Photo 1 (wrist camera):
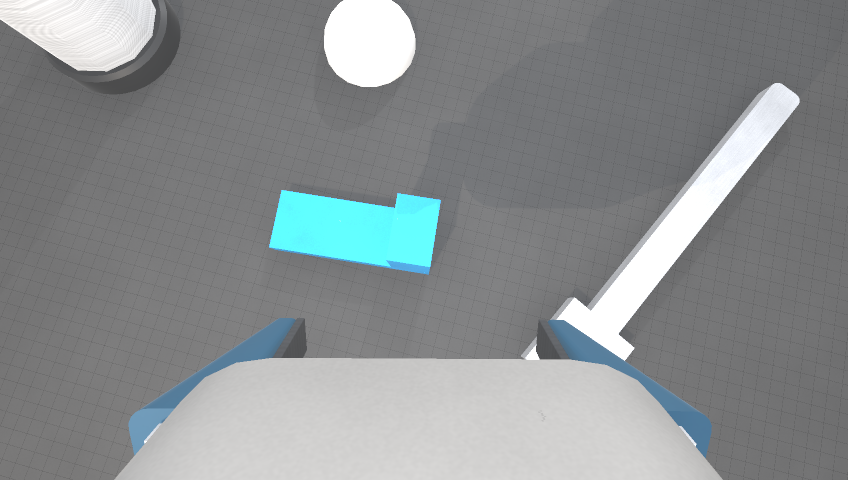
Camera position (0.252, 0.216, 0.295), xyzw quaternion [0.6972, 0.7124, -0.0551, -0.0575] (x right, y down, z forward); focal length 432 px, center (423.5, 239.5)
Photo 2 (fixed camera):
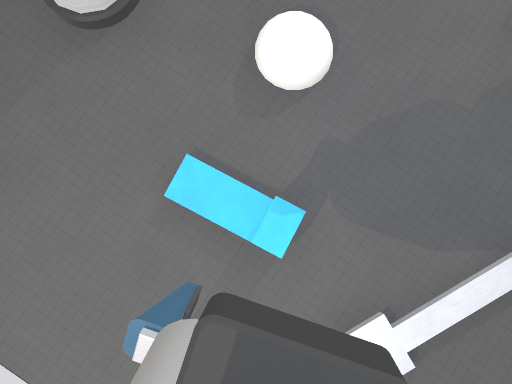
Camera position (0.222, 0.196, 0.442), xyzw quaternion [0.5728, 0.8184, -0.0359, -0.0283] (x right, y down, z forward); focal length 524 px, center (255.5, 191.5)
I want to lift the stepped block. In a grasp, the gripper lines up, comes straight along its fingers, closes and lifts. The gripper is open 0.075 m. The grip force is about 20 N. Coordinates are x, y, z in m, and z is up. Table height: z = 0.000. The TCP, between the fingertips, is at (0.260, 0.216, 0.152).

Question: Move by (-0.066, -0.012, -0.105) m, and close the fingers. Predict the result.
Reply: It's held firmly, and lifts cleanly.

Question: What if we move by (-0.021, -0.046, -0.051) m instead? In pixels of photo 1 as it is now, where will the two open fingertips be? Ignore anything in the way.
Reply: (236, 277) and (403, 278)

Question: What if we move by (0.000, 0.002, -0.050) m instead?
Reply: (340, 327) and (511, 328)
